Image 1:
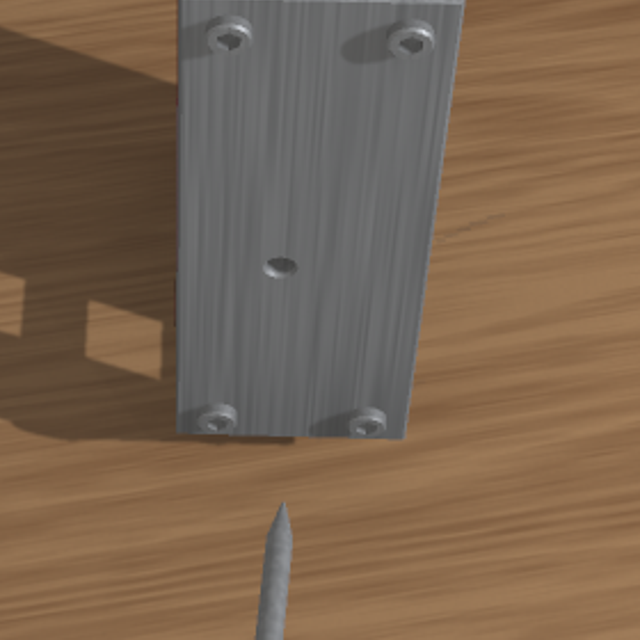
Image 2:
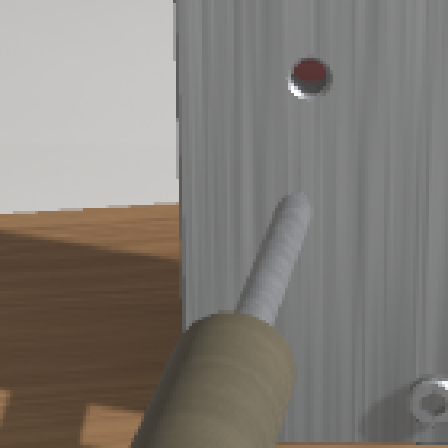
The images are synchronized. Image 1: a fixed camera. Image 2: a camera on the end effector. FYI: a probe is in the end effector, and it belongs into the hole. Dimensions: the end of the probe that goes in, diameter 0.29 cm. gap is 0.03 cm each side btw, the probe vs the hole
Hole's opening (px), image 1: (280,267)
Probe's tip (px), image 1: (283,503)
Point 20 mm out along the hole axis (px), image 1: (282,412)
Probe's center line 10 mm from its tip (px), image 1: (274,585)
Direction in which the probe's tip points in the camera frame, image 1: [0.15, -0.67, 0.73]
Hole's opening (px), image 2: (309,78)
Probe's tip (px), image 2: (301,193)
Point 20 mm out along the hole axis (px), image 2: (305,153)
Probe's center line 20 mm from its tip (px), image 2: (265,285)
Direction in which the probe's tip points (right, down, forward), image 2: [0.13, -0.43, 0.89]
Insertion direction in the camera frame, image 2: [0.02, -0.46, 0.89]
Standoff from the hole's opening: 32.0 mm
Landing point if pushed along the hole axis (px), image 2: (309,67)
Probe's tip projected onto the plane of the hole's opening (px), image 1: (280,262)
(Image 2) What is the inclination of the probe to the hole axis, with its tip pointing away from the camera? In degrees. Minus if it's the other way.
1
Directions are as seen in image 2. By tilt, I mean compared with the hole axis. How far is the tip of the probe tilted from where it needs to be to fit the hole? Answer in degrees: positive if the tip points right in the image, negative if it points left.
+6°
